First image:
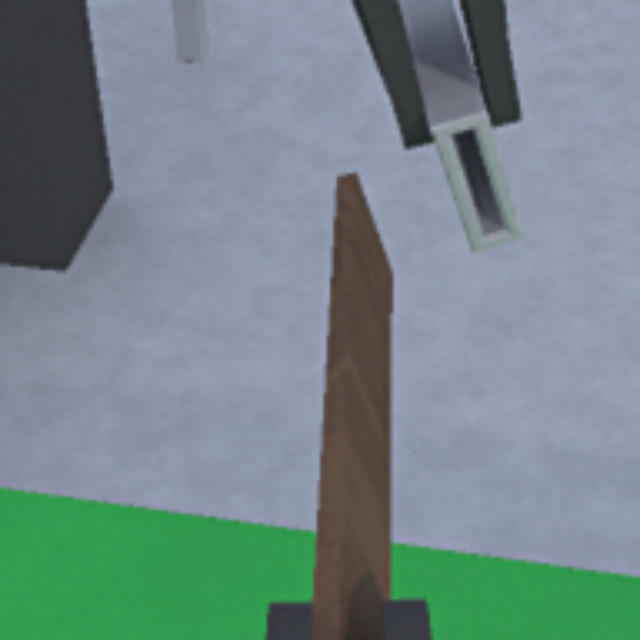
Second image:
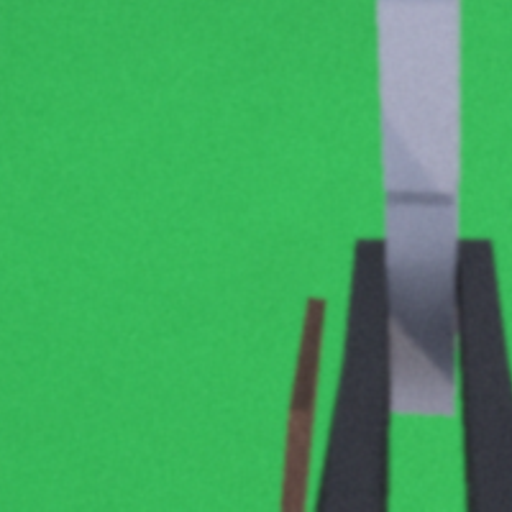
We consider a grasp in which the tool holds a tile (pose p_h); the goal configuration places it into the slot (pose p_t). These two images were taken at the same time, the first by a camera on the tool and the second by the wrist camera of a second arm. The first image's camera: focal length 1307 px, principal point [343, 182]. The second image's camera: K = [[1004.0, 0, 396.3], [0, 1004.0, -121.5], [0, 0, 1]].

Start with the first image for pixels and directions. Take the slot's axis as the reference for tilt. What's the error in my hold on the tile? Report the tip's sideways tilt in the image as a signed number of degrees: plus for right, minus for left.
7°

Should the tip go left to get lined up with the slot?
no

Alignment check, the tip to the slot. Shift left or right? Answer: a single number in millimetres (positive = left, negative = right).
-15

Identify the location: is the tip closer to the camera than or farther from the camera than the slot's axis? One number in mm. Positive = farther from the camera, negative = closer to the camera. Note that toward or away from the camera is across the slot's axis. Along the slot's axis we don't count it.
+1
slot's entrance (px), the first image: [479, 186]
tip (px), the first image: [365, 224]
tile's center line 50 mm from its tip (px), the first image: [355, 567]
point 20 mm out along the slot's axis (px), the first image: [510, 295]
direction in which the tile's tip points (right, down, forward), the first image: [0.03, -0.63, 0.77]
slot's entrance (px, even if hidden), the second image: [427, 338]
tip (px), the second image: [308, 349]
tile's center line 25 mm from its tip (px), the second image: [296, 481]
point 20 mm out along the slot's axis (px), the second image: [429, 447]
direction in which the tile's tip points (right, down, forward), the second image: [0.10, -0.91, -0.40]
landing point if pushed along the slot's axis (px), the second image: [307, 339]
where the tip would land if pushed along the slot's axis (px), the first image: [364, 215]
